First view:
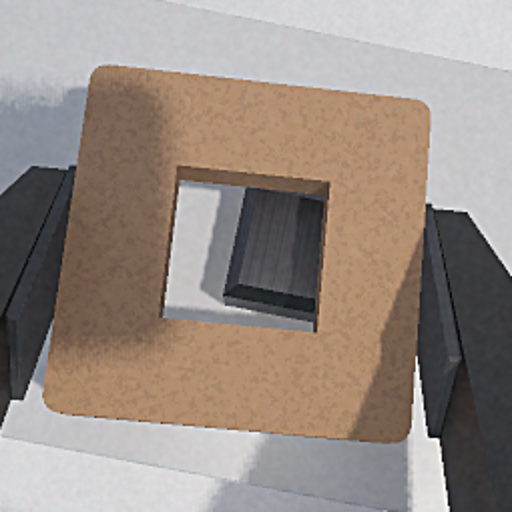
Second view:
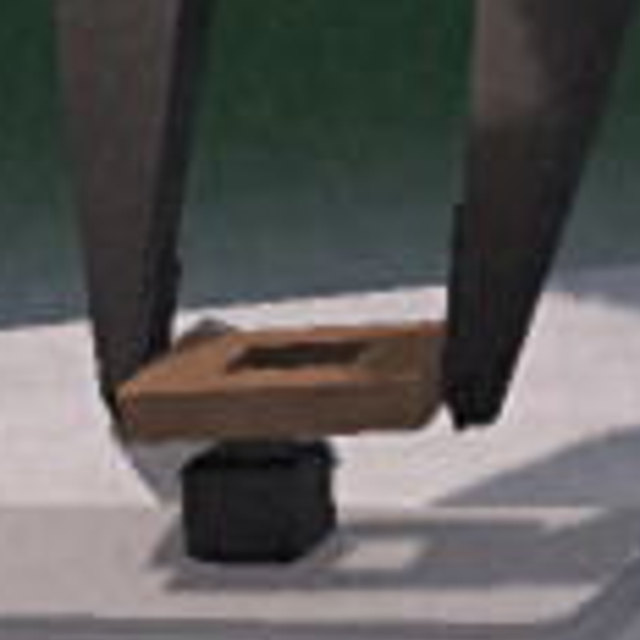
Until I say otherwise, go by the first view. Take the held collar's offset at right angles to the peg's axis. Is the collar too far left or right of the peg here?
left
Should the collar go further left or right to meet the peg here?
right
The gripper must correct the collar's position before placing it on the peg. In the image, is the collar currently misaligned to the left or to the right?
To the left
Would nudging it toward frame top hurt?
No
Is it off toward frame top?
No
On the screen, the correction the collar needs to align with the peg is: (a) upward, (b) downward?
(a) upward
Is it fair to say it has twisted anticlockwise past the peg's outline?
Yes
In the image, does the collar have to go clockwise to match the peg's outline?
Yes.
